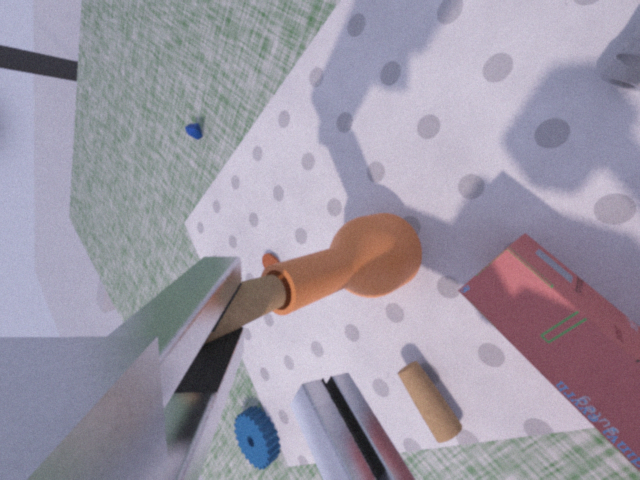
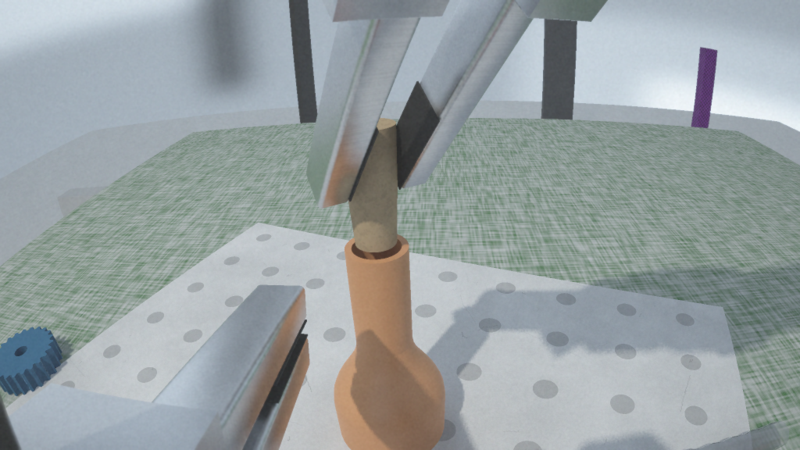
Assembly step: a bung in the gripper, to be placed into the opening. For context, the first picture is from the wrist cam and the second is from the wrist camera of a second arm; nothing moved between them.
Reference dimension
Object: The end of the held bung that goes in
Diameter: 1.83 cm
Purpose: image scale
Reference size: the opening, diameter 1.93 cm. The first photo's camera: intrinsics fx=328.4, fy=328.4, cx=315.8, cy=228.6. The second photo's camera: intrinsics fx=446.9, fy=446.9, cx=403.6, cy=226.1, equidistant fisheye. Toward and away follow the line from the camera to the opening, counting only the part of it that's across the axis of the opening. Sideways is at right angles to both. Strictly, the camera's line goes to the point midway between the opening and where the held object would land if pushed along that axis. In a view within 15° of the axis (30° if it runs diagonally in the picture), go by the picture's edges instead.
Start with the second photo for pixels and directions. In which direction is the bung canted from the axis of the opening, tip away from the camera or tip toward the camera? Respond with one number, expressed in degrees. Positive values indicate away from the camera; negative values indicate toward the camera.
0
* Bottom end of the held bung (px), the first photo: (273, 291)
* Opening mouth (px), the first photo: (277, 290)
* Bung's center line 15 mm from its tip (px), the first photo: (248, 300)
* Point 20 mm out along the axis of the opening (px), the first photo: (242, 302)
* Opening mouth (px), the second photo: (376, 246)
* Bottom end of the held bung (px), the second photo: (376, 241)
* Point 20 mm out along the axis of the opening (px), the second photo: (372, 198)
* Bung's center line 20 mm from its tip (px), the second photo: (372, 192)
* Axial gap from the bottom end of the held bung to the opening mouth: 2 mm
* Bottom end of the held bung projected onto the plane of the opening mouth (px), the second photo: (376, 246)
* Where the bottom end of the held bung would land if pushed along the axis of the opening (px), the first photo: (277, 290)
